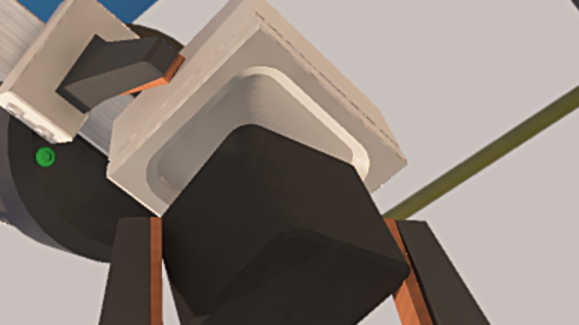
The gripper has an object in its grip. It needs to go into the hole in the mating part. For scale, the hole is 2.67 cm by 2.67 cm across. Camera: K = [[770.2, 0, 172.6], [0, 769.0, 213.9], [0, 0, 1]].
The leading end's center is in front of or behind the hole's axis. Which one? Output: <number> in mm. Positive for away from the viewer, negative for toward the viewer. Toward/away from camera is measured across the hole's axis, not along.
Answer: -3.7
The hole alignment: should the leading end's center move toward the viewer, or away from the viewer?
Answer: away
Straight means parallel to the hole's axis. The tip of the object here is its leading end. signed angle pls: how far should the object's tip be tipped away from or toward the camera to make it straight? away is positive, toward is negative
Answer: +16°
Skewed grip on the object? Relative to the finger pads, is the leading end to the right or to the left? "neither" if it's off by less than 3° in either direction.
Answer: left
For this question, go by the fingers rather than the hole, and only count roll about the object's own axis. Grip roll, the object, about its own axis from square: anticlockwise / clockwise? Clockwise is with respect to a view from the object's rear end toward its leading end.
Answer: clockwise
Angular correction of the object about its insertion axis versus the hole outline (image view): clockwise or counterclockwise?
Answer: clockwise
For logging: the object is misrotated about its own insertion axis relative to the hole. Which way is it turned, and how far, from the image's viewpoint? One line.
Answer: counterclockwise 10 degrees
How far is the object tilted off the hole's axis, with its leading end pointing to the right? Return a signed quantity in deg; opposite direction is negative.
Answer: -9
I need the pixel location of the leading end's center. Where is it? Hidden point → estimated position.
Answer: [254, 198]
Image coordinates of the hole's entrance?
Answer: [257, 171]
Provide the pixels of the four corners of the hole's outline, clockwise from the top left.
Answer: [147, 175], [258, 67], [367, 166], [255, 259]
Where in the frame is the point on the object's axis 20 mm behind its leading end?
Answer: [295, 300]
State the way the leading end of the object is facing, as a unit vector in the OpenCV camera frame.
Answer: [-0.21, -0.71, 0.67]
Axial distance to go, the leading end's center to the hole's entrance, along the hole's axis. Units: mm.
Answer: 14.2 mm
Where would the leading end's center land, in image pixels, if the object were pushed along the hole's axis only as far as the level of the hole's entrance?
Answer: [246, 154]
